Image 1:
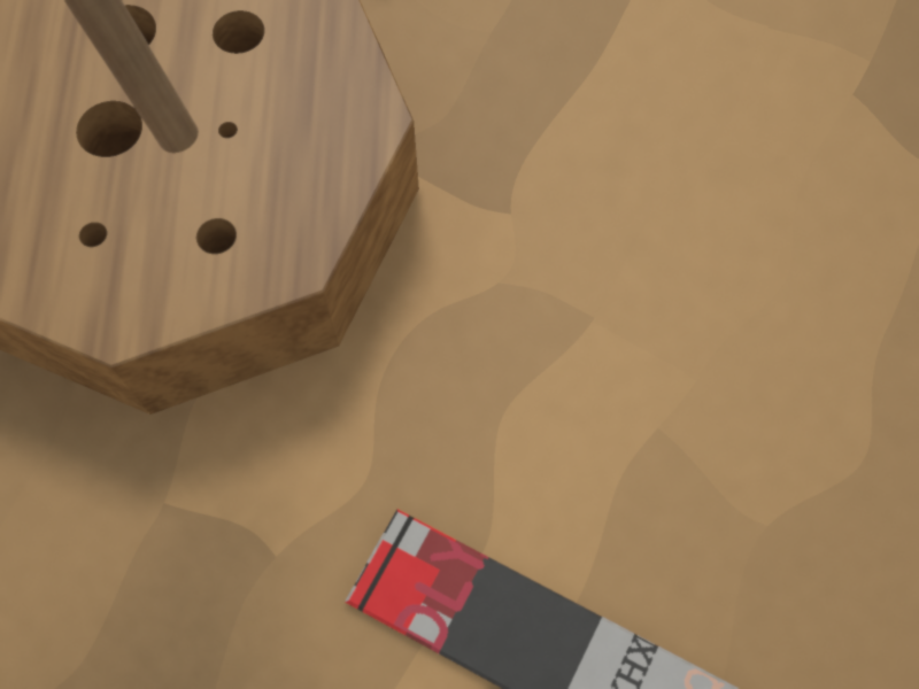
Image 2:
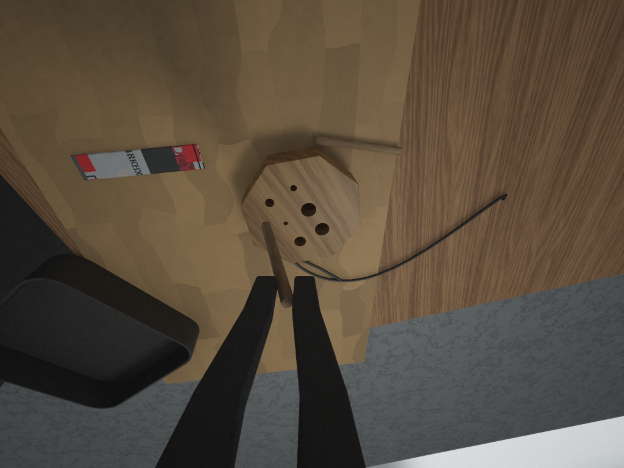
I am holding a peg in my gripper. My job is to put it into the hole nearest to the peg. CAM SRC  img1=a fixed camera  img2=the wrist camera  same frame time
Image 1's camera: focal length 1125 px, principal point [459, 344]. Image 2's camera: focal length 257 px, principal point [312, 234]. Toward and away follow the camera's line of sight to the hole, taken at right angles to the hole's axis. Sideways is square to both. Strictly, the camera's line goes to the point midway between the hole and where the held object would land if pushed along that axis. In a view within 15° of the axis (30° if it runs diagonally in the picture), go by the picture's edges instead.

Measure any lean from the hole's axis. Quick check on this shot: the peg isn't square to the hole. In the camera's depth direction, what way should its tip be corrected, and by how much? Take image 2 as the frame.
Toward the camera, 2°
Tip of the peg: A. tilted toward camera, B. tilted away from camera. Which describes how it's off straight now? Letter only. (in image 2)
B
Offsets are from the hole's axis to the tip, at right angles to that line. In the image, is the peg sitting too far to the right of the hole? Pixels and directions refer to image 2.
No
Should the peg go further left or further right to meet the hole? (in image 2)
right
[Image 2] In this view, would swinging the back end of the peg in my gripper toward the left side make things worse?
No
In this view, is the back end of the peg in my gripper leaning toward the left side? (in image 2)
No
